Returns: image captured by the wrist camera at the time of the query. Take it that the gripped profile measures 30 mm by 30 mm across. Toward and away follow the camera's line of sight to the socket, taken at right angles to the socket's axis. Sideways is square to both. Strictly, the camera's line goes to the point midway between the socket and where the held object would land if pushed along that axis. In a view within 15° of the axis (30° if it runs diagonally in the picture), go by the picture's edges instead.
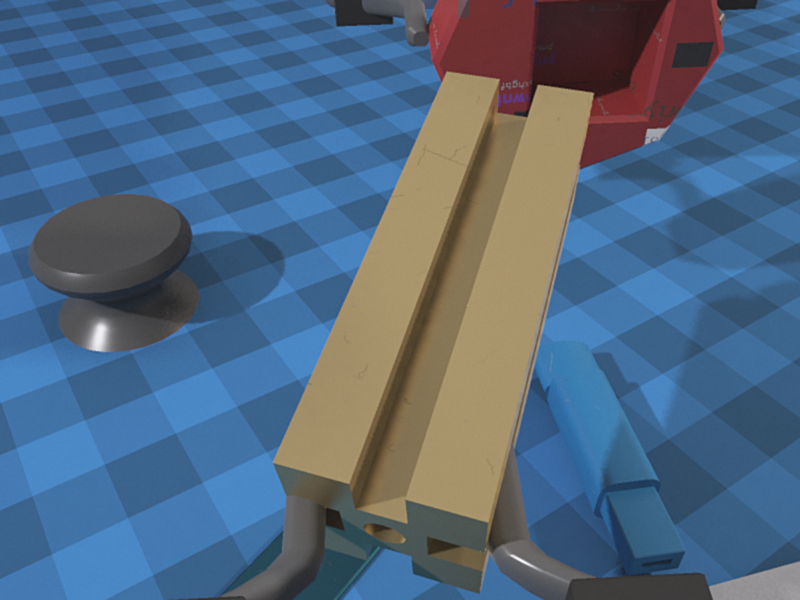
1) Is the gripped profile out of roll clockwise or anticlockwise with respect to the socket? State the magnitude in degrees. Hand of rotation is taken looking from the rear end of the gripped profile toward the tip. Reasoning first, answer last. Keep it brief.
Across its tip, its midline runs from [446, 129] to [582, 151]
Matched to the socket, that would run from [446, 129] to [582, 151]
So it's rolled about 0°
Final answer: 0°

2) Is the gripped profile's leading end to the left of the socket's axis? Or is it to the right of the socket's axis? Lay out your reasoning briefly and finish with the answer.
Tip at [513, 140], socket at [595, 65]
Gap along the axis ≈ 33.7 mm
Pushed straight in, it lands at [494, 66]
Its miss has a component of 95.8 px to the left
Scale that way ≈ 4.17 px/mm
Offset = 95.8 / 4.17 = 23.0 mm
Final answer: Left

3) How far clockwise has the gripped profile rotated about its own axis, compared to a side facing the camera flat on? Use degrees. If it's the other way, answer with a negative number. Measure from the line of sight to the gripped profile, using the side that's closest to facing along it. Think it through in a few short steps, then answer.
Across its tip, its midline runs from [446, 129] to [582, 151]
Square to the camera, that would run from [447, 119] to [580, 160]
So it's rolled about 10° anticlockwise
Final answer: -10

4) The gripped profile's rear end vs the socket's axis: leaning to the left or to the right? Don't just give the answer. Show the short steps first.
Tip at [513, 140]
50 mm back along its center line: [454, 318]
If it were straight, that would be at [555, 300]
The difference has a component of 102.8 px to the left
At about 5.71 px/mm, that's 102.8 / 5.71 = 18.0 mm
Its rear end leans asin(18.0 / 50) = 21° that way, so its tip points to the right
Final answer: Left

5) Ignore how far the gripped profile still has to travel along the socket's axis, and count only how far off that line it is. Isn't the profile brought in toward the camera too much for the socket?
Yes

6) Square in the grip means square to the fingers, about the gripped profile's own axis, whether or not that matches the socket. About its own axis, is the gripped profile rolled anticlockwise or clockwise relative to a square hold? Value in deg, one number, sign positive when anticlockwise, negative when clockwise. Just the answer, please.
1
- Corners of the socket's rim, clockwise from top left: [540, 7], [670, 2], [644, 116], [529, 121]
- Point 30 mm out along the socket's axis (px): [625, 129]
